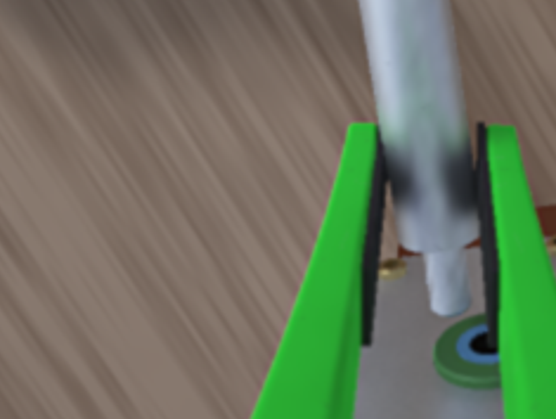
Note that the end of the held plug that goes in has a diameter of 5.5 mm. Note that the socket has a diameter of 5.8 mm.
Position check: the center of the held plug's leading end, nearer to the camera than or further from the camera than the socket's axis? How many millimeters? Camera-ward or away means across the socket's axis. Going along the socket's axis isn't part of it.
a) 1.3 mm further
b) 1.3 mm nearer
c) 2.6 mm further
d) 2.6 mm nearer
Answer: c
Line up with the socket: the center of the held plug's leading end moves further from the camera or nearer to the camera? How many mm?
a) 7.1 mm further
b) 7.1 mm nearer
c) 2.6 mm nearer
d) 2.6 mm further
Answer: c
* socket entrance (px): (490, 342)
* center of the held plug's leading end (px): (452, 308)
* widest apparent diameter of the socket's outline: 44 px
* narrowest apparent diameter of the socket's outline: 25 px
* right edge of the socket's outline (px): (512, 339)
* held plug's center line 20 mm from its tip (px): (430, 166)
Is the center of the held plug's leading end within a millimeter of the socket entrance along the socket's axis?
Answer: no
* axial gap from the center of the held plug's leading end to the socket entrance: 4.1 mm
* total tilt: 0°
